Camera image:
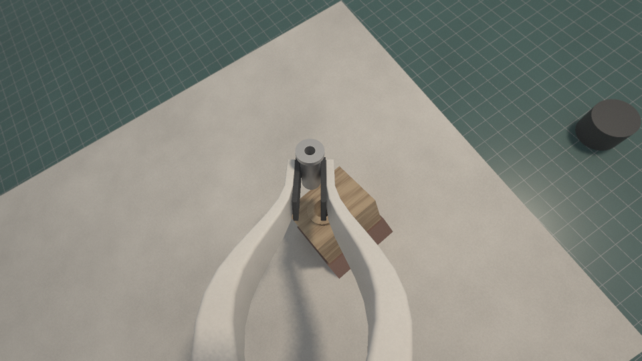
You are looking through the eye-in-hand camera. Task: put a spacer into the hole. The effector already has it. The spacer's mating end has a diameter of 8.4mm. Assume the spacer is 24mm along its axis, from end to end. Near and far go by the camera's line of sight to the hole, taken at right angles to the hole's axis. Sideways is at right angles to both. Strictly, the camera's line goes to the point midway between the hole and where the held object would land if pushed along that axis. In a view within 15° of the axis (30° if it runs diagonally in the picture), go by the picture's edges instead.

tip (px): (311, 181)
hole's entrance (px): (323, 207)
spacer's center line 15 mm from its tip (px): (310, 163)
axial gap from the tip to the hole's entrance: 20.5 mm
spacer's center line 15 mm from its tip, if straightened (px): (300, 163)
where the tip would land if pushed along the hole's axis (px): (323, 201)
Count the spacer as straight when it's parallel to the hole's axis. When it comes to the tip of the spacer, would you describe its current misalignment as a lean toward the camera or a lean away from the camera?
Away
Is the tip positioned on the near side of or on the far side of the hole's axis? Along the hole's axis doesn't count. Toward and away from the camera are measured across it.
far side
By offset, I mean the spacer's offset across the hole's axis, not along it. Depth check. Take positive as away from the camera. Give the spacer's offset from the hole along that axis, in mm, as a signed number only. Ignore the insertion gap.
+3.3
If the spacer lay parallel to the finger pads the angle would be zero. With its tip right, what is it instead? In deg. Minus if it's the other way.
0.0
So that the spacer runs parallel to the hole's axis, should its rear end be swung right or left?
left
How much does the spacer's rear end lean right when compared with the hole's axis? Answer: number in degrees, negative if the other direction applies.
13.3
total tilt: 15.1°
